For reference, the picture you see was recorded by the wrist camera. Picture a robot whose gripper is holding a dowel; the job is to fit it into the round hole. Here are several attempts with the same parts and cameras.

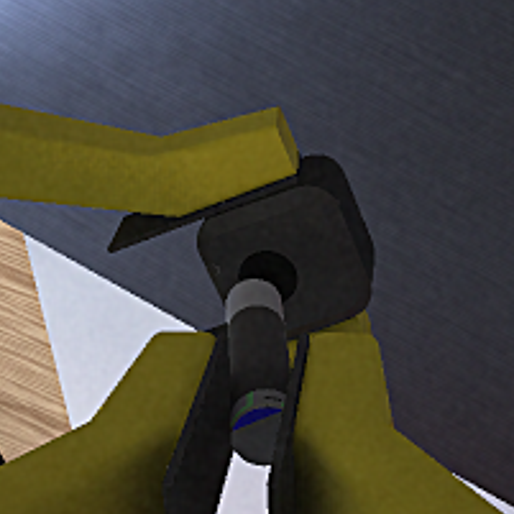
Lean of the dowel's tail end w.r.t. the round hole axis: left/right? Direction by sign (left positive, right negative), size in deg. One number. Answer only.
-9.4

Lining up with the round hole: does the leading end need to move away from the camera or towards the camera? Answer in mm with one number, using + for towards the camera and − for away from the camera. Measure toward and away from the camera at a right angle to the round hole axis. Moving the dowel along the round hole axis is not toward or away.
-1.5

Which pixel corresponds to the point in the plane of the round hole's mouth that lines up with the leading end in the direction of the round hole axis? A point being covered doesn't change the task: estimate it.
[265, 267]

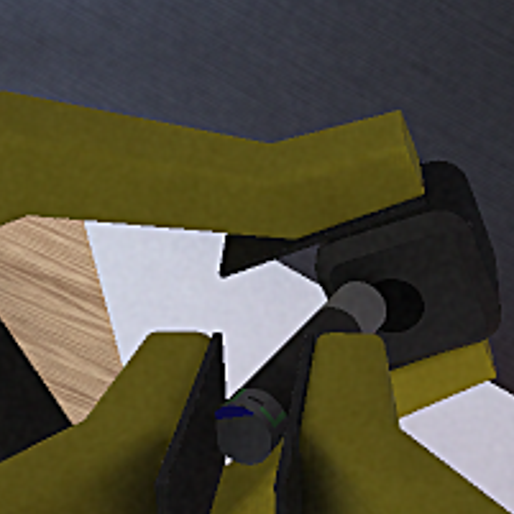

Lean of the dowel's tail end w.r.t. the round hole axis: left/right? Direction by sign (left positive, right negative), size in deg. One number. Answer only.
19.5

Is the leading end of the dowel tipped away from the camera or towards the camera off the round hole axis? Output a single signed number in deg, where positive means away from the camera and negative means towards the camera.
5.0

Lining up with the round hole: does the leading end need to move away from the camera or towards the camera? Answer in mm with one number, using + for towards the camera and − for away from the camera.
-0.4

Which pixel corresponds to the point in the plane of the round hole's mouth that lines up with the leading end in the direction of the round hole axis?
[361, 301]
